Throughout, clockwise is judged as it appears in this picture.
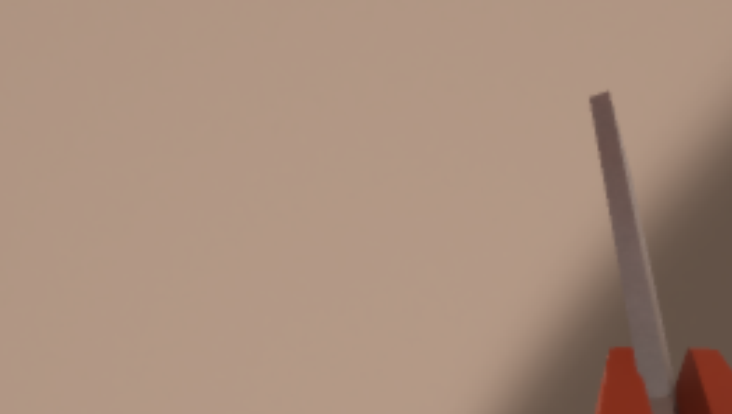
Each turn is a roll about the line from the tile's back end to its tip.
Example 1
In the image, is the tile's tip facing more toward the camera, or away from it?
Away
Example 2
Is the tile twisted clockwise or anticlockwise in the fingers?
Anticlockwise
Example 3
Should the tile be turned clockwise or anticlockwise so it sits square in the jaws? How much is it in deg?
22 deg clockwise
